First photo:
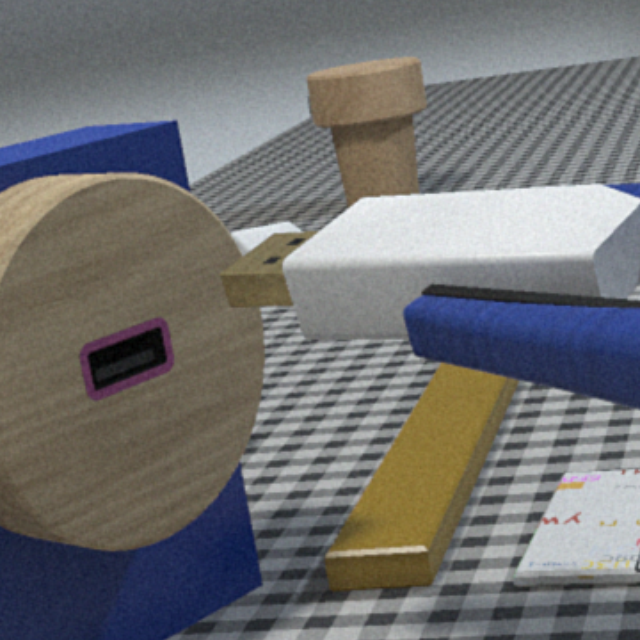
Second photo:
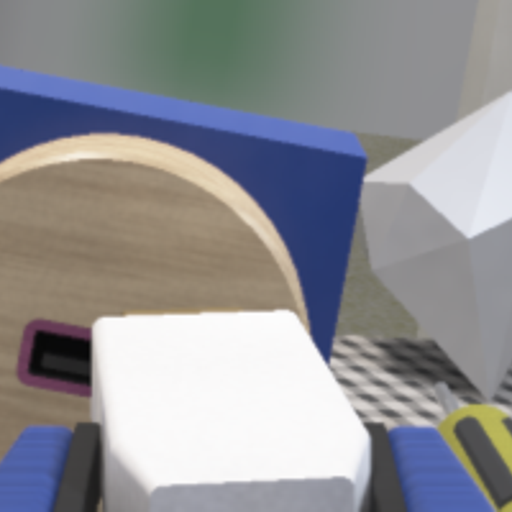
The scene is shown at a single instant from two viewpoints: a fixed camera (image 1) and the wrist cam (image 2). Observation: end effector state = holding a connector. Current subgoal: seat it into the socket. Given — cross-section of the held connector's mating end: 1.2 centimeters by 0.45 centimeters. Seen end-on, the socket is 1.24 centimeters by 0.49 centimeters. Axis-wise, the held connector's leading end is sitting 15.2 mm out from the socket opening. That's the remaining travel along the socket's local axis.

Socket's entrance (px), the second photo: (87, 362)
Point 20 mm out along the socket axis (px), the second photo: (70, 423)

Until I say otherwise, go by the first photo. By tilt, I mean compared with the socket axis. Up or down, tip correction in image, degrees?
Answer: Up 3°
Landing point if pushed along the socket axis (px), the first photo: (166, 267)
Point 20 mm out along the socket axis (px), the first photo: (241, 366)
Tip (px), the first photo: (251, 269)

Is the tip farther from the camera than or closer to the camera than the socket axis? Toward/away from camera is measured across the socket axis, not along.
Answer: Farther

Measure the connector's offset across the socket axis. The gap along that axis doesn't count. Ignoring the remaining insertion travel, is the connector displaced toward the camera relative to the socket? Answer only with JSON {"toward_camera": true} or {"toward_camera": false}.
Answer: {"toward_camera": false}

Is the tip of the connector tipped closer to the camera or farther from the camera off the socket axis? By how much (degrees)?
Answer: Closer, 6°

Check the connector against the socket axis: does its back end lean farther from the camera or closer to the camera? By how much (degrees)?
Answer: Farther, 6°

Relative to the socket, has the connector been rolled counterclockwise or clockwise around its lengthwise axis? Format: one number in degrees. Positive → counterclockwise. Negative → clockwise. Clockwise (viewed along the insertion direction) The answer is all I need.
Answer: +11

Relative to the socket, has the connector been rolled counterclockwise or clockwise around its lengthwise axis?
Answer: Counterclockwise
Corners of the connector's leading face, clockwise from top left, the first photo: (217, 274), (273, 232), (283, 265), (229, 308)
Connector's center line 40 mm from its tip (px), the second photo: (235, 484)
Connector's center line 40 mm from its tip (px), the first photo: (545, 260)
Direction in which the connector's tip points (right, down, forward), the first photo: [-0.82, -0.01, 0.57]
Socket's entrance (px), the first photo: (128, 358)
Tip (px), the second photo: (182, 330)
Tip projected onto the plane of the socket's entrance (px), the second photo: (185, 292)
